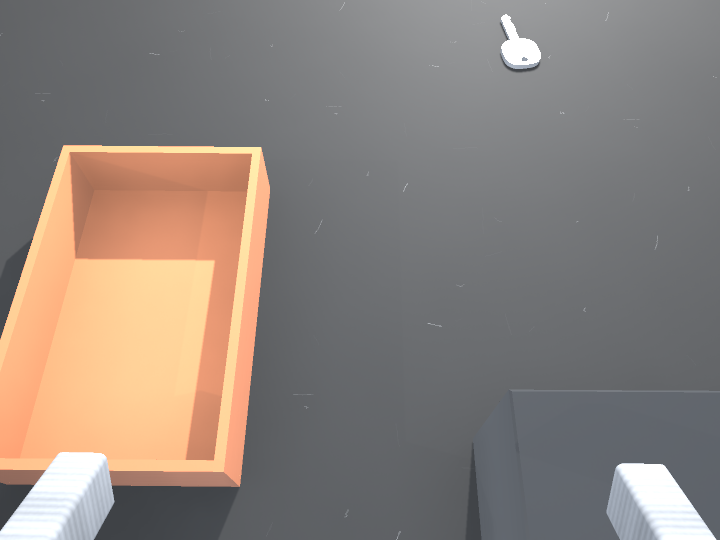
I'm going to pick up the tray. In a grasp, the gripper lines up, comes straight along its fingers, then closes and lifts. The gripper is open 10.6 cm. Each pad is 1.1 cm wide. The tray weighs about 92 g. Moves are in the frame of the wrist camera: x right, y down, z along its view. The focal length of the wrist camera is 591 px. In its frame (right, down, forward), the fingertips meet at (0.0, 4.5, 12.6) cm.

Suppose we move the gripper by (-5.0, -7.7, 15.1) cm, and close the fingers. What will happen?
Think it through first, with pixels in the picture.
Open fingertips: (139, 200) and (366, 203)
Their height above the table: 2.9 cm
Way in: clear.
The fingers overlap it by 1.2 cm from their tips.
Width at the pads: 0.3 cm
Once gripped, the pads press on it head-on.
Weight: about 92 g
Center of mass: (148, 307)
The pads can hold that.
Answer: It's held firmly, and lifts cleanly.

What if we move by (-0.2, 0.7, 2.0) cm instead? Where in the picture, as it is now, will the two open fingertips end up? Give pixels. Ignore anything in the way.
(138, 481) and (569, 489)

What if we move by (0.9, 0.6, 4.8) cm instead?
(210, 441) and (572, 449)

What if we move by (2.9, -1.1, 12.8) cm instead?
(305, 348) and (552, 352)

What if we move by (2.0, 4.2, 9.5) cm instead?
(271, 502) and (556, 508)
